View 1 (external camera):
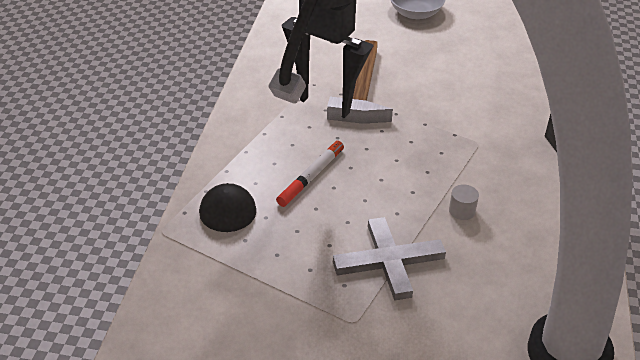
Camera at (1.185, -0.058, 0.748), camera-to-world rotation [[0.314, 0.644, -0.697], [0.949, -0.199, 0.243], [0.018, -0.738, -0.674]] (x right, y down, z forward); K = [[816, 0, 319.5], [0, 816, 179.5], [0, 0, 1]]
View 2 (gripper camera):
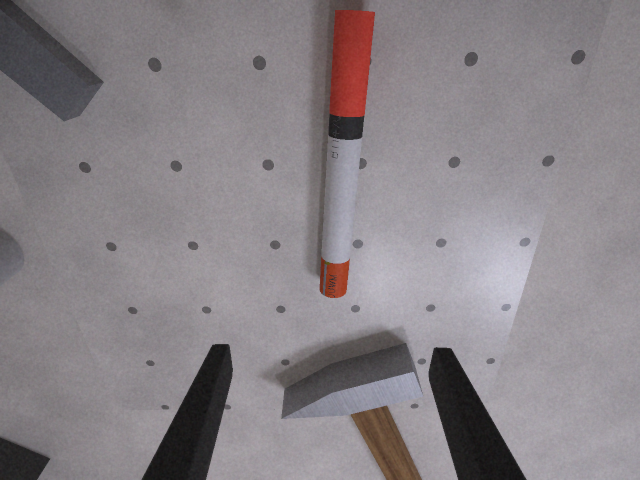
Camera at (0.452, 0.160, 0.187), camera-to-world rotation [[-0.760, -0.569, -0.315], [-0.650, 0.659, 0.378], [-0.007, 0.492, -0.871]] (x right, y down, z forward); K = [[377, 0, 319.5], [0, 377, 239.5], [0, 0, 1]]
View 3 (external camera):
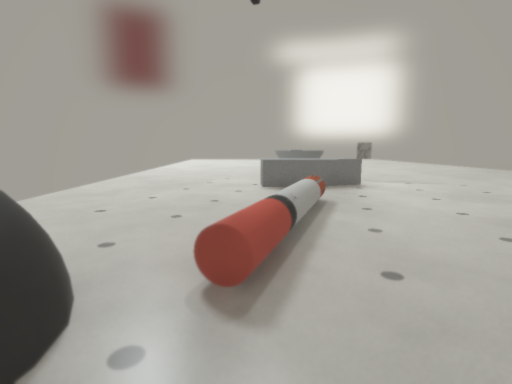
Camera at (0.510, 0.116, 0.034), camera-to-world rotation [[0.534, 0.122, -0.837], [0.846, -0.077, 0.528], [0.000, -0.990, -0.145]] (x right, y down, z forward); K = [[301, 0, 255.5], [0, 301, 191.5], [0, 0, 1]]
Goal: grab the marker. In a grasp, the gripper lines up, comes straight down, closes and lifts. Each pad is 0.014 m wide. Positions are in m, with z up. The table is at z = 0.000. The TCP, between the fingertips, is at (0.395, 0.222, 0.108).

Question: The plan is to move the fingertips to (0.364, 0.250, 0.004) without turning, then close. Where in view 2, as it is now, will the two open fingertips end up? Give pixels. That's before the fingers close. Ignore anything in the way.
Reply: (286, 272) and (385, 274)

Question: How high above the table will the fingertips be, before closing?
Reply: 0.004 m

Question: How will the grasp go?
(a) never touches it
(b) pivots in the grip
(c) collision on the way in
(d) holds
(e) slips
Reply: d

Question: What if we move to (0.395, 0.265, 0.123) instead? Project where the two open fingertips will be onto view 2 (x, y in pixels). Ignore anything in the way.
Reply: (140, 473) and (334, 476)
